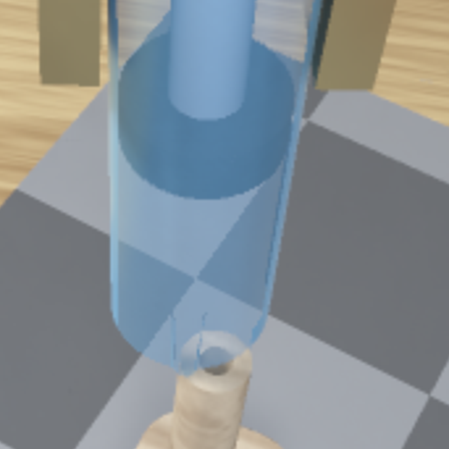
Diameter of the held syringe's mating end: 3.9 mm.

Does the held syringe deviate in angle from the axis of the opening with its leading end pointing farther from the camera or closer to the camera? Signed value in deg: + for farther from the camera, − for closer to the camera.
2
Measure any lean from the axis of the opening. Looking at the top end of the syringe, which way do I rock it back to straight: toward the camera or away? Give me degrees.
Away from the camera, 2°
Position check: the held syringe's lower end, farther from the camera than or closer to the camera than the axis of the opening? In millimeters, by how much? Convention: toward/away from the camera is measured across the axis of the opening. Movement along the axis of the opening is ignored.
1.5 mm closer
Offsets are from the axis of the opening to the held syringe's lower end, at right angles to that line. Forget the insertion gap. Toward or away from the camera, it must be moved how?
Away from the camera
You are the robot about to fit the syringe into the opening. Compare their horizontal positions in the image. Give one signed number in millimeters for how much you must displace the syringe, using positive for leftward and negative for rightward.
-3.8 mm
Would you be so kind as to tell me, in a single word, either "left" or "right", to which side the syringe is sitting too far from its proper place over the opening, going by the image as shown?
left
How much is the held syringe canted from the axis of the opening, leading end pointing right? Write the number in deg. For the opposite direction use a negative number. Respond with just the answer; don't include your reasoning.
1
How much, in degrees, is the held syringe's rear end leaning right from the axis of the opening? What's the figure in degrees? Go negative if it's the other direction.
-1
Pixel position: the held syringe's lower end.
(184, 365)
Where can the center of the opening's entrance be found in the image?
(216, 360)
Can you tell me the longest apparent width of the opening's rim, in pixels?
34
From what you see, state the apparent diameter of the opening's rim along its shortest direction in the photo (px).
28
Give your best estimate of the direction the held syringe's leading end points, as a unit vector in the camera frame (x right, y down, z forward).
[-0.02, 0.58, 0.81]
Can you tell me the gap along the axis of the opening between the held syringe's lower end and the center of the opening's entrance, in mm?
0.2
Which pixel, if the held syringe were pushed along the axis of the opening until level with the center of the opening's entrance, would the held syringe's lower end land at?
(184, 366)
